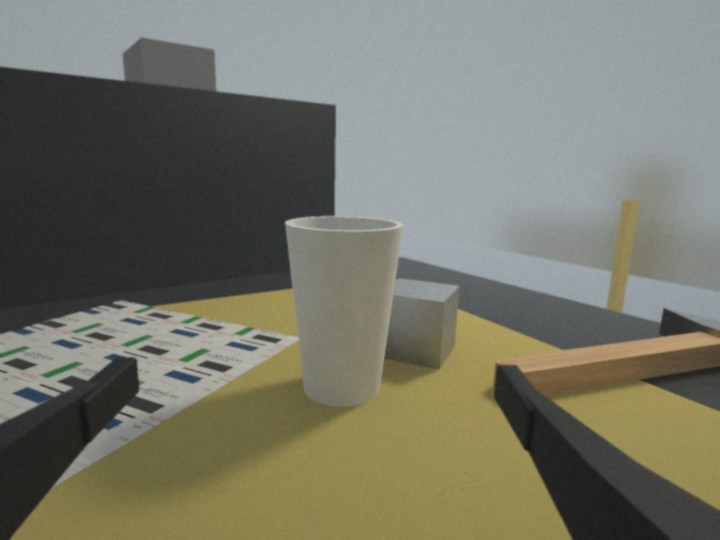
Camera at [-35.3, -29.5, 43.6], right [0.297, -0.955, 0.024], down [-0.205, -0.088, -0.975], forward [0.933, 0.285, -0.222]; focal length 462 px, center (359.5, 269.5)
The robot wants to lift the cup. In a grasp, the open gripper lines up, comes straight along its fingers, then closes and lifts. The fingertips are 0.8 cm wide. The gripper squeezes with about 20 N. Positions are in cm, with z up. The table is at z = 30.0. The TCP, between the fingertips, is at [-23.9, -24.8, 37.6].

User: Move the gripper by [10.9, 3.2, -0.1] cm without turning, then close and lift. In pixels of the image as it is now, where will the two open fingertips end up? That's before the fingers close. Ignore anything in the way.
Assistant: [244, 281] and [437, 285]

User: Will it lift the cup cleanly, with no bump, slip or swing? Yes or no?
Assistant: No

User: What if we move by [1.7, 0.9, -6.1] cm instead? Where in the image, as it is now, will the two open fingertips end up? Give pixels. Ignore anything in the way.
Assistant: [168, 509] and [454, 513]

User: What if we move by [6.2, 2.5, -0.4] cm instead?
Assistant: [200, 314] and [437, 319]

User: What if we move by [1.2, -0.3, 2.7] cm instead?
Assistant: [170, 274] and [514, 282]
